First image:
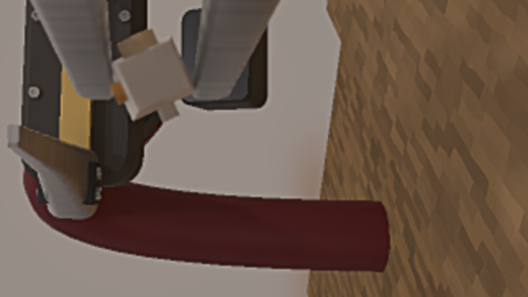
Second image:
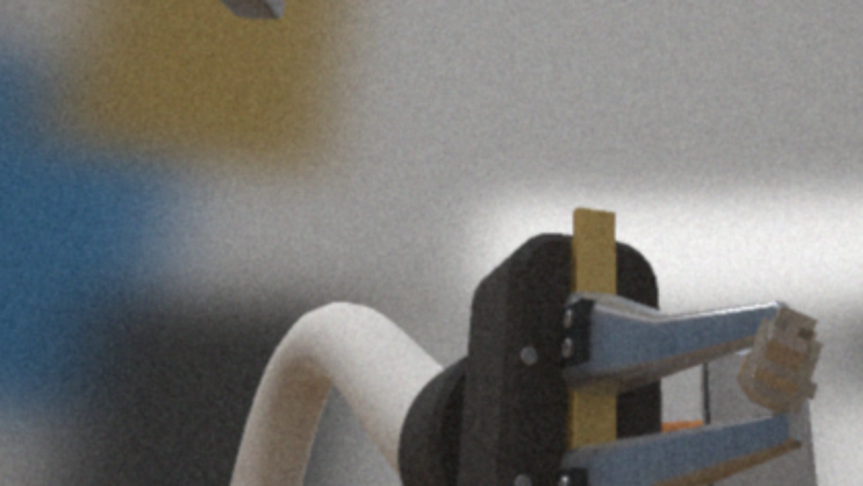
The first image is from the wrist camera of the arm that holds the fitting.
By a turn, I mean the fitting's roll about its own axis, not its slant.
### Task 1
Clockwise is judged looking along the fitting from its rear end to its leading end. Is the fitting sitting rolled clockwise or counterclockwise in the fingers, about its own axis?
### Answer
Counterclockwise
